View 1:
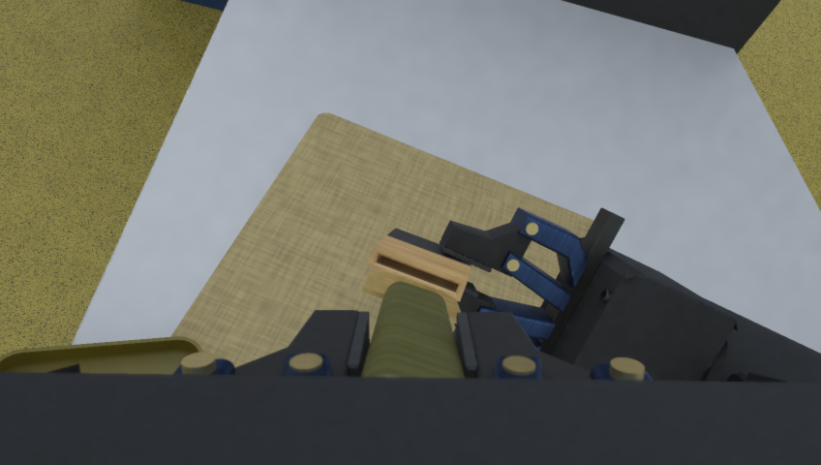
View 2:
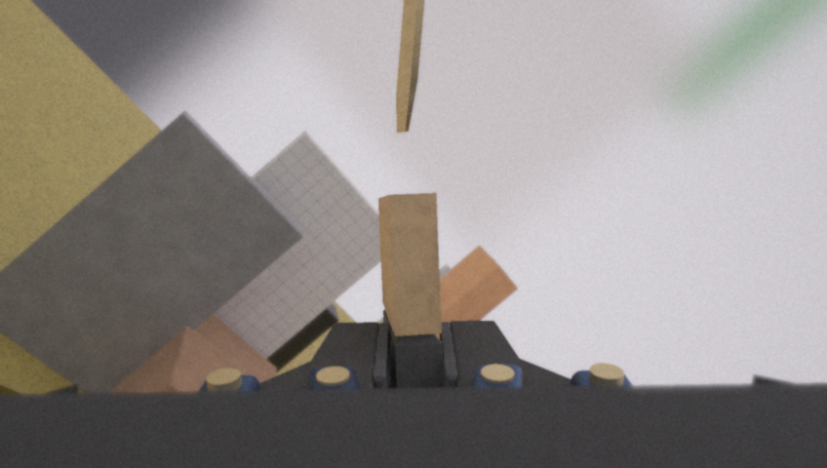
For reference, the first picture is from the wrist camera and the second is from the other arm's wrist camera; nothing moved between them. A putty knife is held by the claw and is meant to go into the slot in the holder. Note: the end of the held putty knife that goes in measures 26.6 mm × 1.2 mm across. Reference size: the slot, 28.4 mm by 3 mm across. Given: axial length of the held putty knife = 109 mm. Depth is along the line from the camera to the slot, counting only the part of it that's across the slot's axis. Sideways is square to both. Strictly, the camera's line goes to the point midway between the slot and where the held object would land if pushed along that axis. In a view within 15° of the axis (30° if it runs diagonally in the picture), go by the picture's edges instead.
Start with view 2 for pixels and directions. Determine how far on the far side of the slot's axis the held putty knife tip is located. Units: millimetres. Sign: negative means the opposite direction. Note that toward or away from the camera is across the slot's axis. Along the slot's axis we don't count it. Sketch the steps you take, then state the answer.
View 2: leading end at x=402, y=132, slot at x=403, y=195
View 1: leading end at x=413, y=282, slot at x=416, y=273
Let g be the gap along the axis, d the offset away from view 2's camera, and s the offset to the right in view 2
s ≈ 0.3 mm
In view 2 it looks 11.7 mm out along the axis: 1.0 g - 0.02 d = 11.7
In view 1 it looks 0.5 mm across the axis (right is positive): -0.99 d - 0.11 s = 0.5
Solving: g = 11.7 mm, d = -0.5 mm
So: -0.5
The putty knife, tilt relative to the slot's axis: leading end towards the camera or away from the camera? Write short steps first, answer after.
Leading end at x=402, y=132
20 mm back along its center line: x=411, y=19
If it were straight, that would be at x=397, y=22
The difference has a component of 3.5 px towards the camera
At about 1.76 px/mm, that's 3.5 / 1.76 = 2.0 mm
Its tail end leans asin(2.0 / 20) = 6° that way, so its leading end points away from the camera
So: Away
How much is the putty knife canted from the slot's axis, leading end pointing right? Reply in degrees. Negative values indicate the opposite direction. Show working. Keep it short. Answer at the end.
Leading end at x=402, y=132
20 mm back along its center line: x=411, y=19
If it were straight, that would be at x=397, y=22
The difference has a component of 13.6 px right
At about 5.52 px/mm, that's 13.6 / 5.52 = 2.5 mm
Its tail end leans asin(2.5 / 20) = 7° that way, so its leading end points left
So: -7
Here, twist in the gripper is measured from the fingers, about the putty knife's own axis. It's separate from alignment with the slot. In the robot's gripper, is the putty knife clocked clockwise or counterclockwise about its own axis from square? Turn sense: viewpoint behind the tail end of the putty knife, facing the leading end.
Clockwise
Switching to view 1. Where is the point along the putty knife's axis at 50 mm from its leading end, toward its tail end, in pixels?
x=412, y=319
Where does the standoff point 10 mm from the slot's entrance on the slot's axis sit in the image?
x=412, y=280
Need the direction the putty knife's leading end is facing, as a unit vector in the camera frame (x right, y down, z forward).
[0.01, -0.08, 1.00]
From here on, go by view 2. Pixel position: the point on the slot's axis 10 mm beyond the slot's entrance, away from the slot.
x=400, y=141
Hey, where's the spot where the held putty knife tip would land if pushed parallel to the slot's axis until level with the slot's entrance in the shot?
x=404, y=195
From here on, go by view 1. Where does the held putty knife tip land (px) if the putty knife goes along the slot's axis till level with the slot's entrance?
x=418, y=273
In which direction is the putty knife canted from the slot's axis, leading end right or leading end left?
Left
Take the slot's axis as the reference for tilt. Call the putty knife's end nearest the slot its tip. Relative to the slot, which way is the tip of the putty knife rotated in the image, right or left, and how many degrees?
Left, 5 degrees
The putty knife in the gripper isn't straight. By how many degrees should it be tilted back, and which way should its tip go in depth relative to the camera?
8°, tip toward the camera
